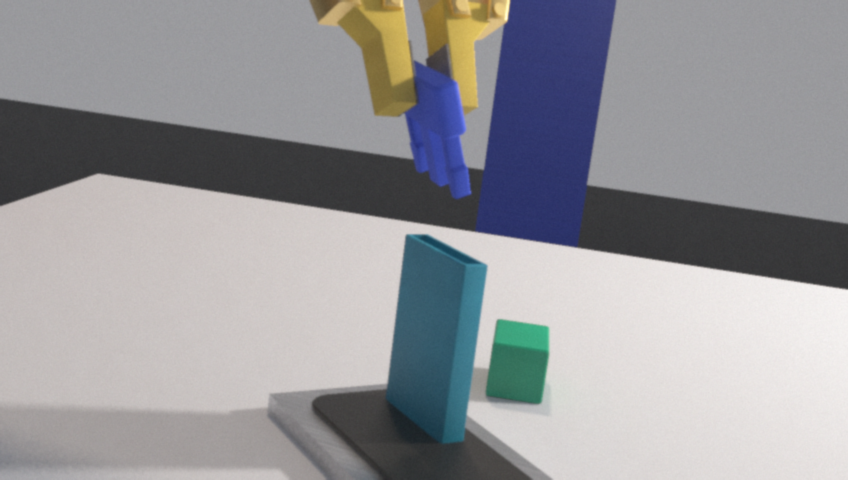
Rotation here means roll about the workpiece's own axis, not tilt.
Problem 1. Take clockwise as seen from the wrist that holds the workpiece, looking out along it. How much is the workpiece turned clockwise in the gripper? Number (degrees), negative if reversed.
6

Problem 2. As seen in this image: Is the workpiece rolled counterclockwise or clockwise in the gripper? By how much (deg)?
clockwise, 6°
